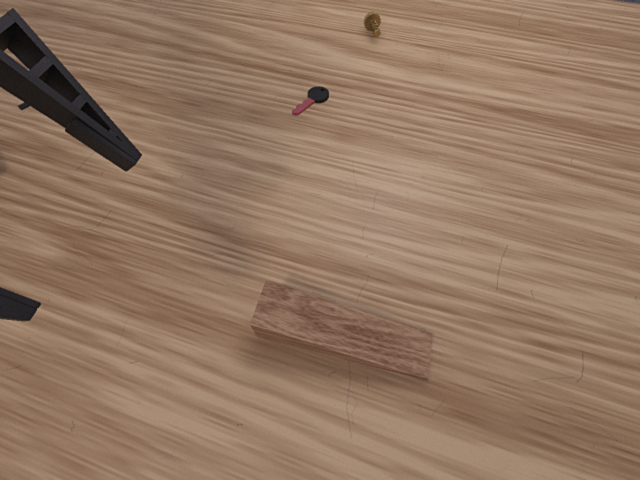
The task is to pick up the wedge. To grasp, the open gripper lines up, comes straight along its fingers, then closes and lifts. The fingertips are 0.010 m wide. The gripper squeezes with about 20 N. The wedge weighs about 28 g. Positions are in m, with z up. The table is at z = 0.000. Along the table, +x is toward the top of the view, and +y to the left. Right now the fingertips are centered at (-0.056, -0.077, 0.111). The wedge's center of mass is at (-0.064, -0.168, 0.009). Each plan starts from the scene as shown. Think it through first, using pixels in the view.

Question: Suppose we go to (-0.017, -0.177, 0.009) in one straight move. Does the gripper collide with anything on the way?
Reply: Path of the gripper's tip: (89, 228) to (334, 259)
Height above the table: 0.111 m to 0.009 m
After 0.124 m, a finger hits the wedge at (290, 305).
Answer: Yes

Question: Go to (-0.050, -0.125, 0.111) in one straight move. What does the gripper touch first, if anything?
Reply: Path of the gripper's tip: (89, 228) to (214, 214)
Height above the table: 0.111 m to 0.111 m
Nothing is in the way.
Answer: Nothing
